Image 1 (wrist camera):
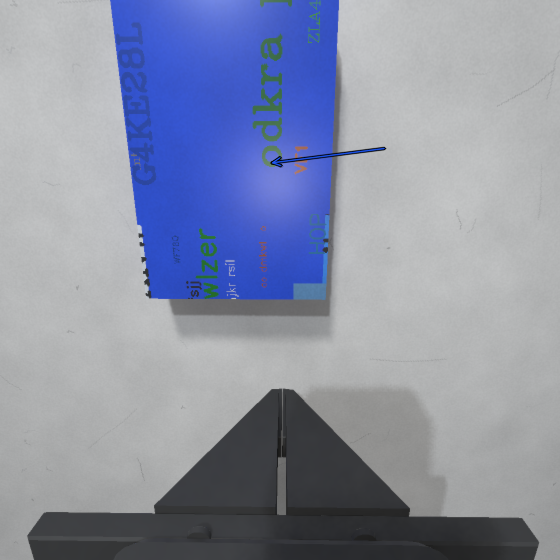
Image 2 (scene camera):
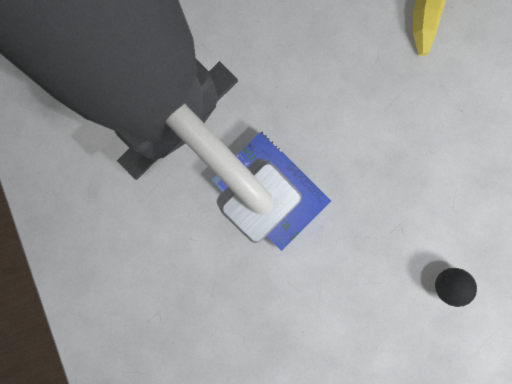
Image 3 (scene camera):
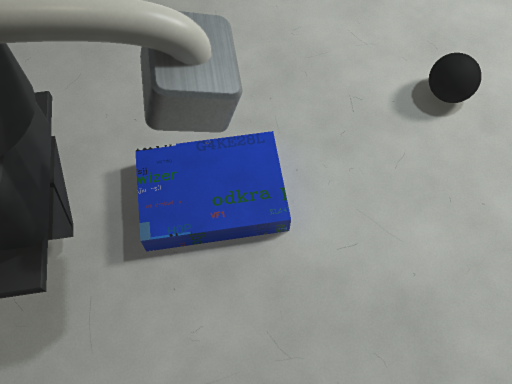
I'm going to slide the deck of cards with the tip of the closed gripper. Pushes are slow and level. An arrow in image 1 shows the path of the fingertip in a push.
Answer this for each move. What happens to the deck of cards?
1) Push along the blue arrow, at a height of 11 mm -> It slides along with almost no turn.
